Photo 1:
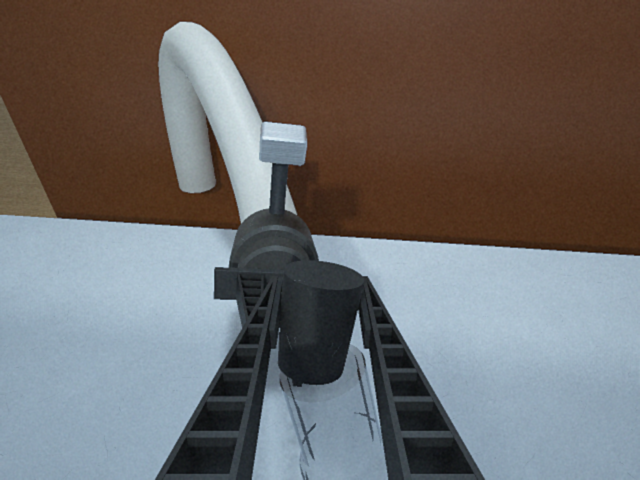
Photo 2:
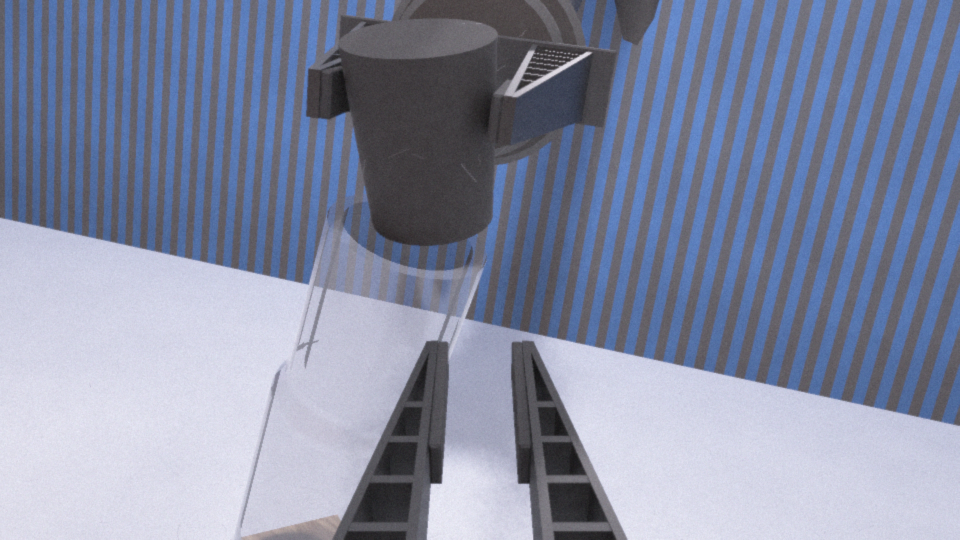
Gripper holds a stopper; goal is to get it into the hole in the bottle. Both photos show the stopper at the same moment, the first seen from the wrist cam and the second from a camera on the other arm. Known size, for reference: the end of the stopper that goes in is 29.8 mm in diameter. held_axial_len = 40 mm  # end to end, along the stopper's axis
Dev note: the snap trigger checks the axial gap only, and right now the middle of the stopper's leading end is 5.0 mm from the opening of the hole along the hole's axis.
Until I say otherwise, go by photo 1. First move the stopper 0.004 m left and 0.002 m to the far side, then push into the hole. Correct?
Not yet. That move goes the wrong way. Tilt the stopper's tail end 21° left and 2° to the near side, pivoting on its leading end. Move the stopper 0.004 m right and 0.002 m to the far side. Then push it straight in.
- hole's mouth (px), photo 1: (322, 368)
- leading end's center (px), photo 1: (310, 364)
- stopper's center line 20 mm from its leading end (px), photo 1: (317, 320)
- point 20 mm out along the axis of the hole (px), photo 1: (311, 328)
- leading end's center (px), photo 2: (432, 216)
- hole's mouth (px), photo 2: (408, 233)
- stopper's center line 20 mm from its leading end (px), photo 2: (425, 132)
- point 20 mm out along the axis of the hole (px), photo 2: (434, 153)
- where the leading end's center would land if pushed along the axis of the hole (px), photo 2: (426, 235)
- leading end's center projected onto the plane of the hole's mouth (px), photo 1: (313, 373)
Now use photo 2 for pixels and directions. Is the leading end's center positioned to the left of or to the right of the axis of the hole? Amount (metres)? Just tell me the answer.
0.004 m right
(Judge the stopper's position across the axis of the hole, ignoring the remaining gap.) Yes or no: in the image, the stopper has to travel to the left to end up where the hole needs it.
Yes
